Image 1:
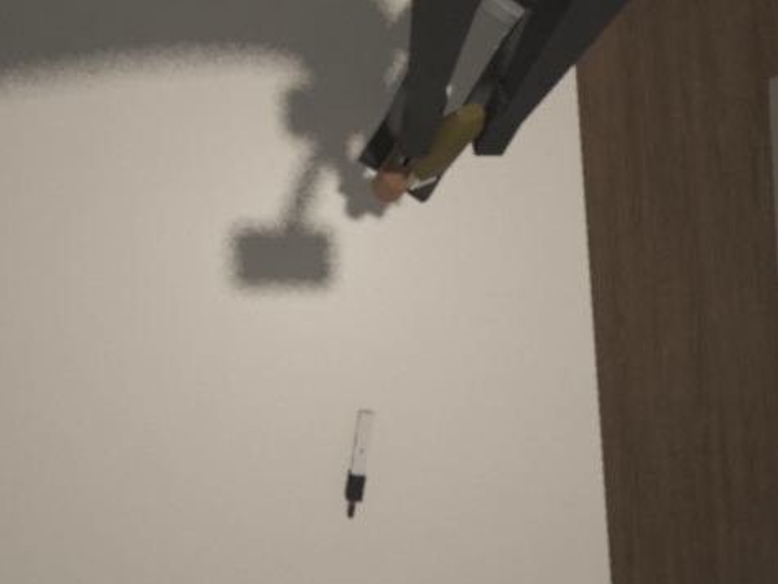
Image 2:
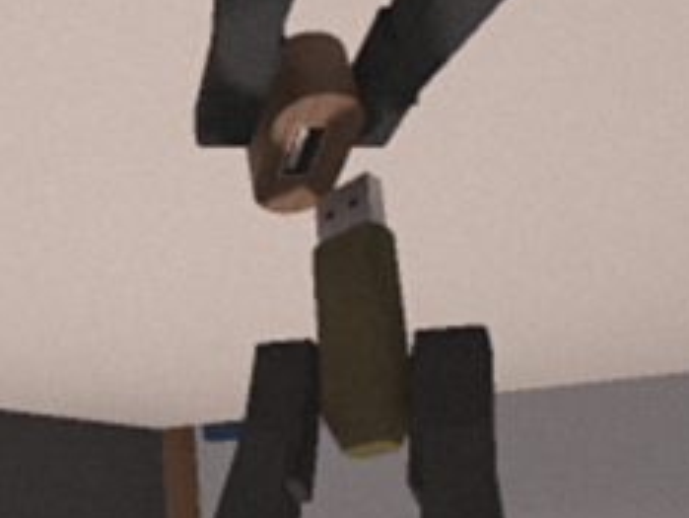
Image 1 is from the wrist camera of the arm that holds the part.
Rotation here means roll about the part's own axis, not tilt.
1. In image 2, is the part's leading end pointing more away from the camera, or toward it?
Away
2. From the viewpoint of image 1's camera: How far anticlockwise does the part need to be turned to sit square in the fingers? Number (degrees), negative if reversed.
-23
